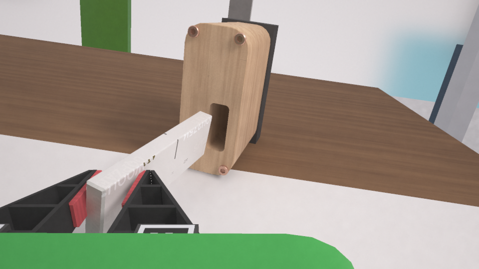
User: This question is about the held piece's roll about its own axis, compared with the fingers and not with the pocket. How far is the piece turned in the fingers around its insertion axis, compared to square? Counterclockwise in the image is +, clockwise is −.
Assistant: -13.8°
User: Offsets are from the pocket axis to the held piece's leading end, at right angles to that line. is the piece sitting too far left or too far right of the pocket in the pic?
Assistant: too far left
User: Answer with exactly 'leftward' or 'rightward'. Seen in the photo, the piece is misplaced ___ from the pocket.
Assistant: leftward
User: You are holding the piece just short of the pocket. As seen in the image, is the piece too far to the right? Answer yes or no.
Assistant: No
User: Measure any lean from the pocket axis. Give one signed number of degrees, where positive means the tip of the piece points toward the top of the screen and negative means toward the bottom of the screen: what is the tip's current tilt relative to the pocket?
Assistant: 2.3
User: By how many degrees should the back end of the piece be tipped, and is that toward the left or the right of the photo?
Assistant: 6.2°, toward the right.
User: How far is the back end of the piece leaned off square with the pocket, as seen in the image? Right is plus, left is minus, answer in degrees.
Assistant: -6.2°
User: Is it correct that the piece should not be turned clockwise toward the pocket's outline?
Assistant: Yes
